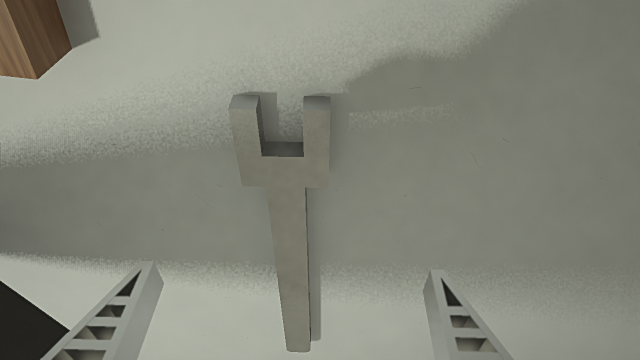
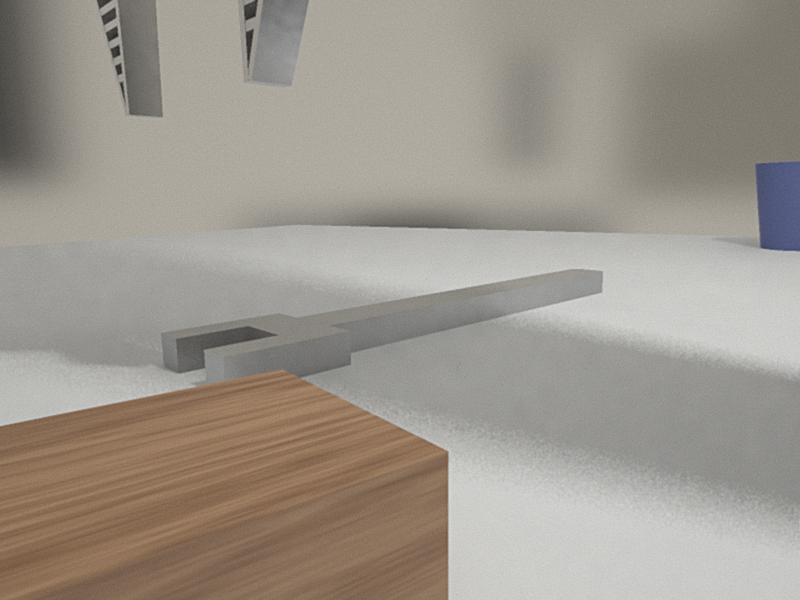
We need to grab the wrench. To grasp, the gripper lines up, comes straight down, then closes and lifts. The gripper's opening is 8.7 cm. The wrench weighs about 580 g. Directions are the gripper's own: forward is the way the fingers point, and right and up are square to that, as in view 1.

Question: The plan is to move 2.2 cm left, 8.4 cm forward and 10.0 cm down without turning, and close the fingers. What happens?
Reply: It's held firmly, and lifts cleanly.
